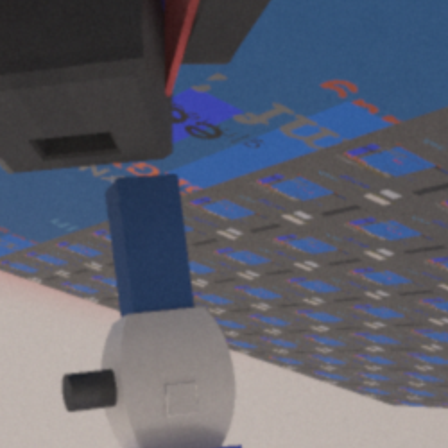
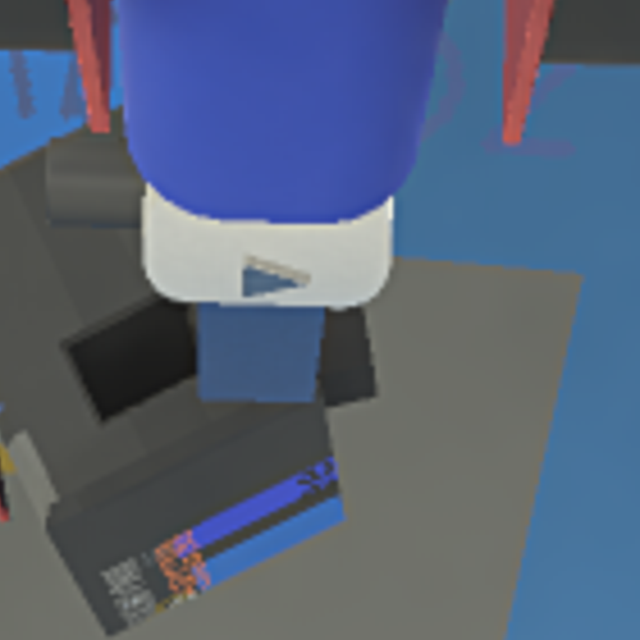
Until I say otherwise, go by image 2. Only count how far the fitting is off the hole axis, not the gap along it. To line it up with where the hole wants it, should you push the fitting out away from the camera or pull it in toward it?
Push out
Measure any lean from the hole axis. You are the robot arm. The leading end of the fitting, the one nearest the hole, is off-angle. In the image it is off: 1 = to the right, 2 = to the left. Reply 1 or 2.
2
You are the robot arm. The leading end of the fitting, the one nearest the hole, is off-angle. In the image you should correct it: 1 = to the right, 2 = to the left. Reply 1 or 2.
1
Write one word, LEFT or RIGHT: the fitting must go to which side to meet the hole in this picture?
LEFT
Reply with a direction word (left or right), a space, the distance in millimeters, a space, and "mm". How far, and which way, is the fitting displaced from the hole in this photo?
right 6.7 mm
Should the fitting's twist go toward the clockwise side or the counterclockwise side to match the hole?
counterclockwise
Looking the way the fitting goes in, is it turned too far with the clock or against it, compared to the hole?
With it
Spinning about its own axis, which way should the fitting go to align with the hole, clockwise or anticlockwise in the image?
It should go anticlockwise.
